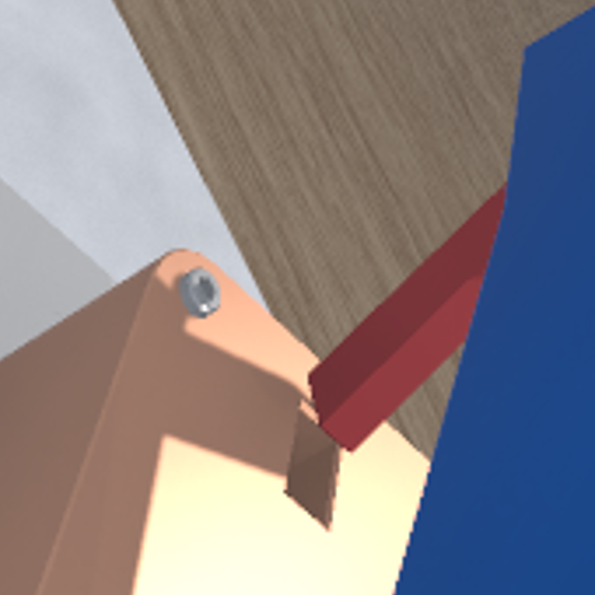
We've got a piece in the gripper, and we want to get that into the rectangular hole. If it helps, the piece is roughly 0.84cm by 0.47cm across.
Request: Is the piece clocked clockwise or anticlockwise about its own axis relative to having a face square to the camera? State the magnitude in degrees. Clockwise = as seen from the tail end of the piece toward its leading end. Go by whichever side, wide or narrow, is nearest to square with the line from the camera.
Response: 32° anticlockwise
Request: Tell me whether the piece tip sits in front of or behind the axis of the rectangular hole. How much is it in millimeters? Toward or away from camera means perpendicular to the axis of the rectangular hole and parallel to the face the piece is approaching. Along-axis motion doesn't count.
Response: 1 mm behind
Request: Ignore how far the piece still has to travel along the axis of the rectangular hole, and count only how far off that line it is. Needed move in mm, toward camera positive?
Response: 1 mm
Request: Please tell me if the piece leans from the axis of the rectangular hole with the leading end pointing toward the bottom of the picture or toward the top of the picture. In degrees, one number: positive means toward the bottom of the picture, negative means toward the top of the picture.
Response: 14
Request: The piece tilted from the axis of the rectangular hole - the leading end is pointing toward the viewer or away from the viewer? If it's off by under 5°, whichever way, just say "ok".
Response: Toward
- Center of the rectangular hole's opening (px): (315, 464)
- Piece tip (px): (326, 415)
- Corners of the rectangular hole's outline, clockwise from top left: (303, 405), (340, 439), (327, 525), (287, 491)
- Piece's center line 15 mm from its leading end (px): (439, 305)
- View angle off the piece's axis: 74°
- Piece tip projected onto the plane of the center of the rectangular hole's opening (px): (307, 426)
